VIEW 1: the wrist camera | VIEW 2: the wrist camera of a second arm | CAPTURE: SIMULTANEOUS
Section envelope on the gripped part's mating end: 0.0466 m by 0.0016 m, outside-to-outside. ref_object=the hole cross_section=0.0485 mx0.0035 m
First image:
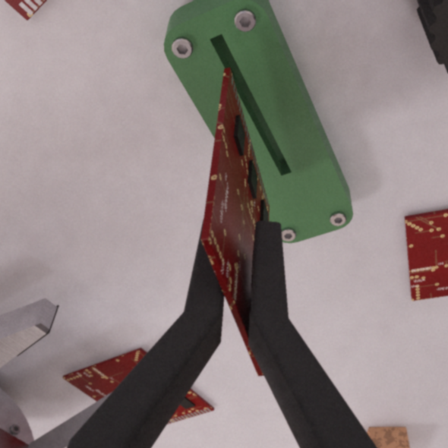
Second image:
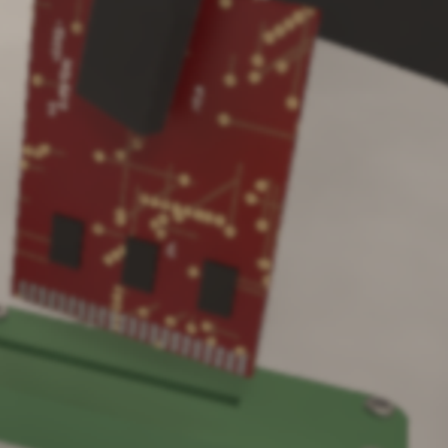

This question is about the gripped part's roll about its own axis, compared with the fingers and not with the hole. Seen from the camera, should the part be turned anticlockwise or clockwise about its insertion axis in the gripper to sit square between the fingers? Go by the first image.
Clockwise
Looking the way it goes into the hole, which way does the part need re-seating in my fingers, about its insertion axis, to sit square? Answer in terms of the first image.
Clockwise
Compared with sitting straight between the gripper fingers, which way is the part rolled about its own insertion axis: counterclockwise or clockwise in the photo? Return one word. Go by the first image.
counterclockwise
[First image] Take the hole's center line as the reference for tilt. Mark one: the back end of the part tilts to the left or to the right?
left
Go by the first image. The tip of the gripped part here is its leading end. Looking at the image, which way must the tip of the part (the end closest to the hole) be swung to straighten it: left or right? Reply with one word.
left
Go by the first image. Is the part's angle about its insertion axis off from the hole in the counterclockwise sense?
No.
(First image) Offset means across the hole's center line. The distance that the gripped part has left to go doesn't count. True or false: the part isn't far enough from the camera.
False
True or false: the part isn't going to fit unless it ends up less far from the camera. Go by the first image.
True
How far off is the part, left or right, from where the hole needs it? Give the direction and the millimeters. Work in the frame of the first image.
1.3 mm left
